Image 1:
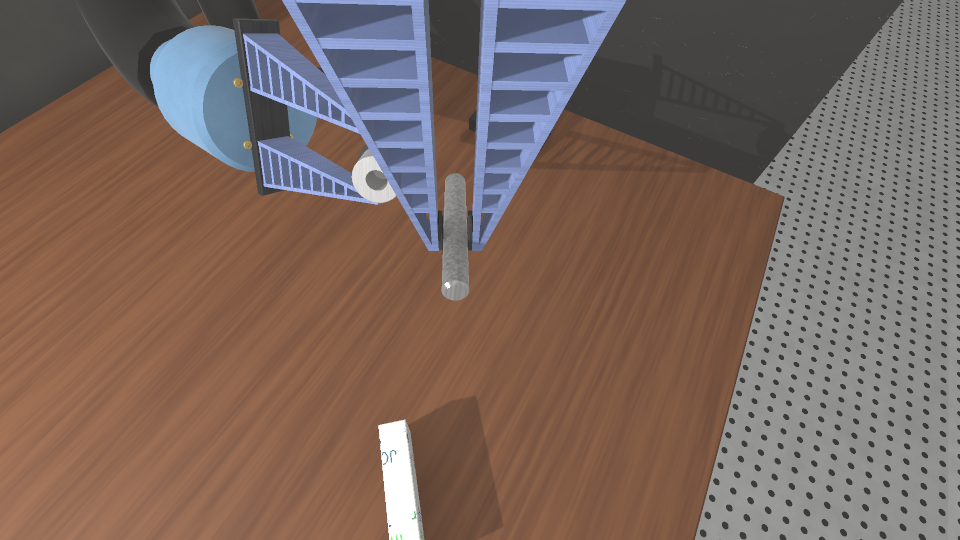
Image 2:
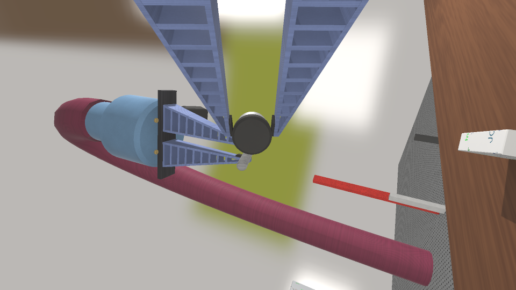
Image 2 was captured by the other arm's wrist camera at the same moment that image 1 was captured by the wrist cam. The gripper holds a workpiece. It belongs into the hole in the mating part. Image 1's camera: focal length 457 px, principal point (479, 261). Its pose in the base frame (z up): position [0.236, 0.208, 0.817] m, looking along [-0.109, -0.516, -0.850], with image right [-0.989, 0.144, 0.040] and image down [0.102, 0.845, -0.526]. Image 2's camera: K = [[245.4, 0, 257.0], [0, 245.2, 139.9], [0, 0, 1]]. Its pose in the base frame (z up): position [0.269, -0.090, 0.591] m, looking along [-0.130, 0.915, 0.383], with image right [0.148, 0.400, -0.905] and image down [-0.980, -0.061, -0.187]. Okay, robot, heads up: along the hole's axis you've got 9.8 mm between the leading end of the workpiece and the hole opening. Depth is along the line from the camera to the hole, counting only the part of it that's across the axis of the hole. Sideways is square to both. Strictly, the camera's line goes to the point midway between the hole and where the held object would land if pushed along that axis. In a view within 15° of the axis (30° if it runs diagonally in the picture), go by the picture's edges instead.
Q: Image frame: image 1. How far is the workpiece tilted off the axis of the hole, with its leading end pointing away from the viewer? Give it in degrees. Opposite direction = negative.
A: -6
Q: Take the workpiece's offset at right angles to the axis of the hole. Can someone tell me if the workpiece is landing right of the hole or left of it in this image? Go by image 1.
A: It's landing right of it.
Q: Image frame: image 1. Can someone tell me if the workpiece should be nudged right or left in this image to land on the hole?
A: It should be nudged left.
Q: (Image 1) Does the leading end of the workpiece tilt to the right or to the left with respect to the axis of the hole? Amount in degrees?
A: 6° left
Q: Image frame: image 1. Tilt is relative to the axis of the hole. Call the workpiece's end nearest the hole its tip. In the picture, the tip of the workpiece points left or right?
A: left
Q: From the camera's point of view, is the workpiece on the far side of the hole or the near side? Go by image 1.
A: The near side
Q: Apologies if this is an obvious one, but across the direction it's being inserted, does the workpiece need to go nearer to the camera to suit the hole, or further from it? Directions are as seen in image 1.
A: further
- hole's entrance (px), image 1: (376, 180)
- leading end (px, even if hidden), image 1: (455, 180)
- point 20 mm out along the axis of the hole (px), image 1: (365, 199)
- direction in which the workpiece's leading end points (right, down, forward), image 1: [-0.04, -0.64, 0.77]
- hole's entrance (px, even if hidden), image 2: (251, 126)
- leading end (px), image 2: (241, 166)
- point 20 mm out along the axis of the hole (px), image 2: (251, 120)
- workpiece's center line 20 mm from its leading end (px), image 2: (245, 158)
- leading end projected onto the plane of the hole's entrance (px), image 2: (240, 171)
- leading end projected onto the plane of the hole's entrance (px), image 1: (456, 172)
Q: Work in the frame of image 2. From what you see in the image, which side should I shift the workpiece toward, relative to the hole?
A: The right
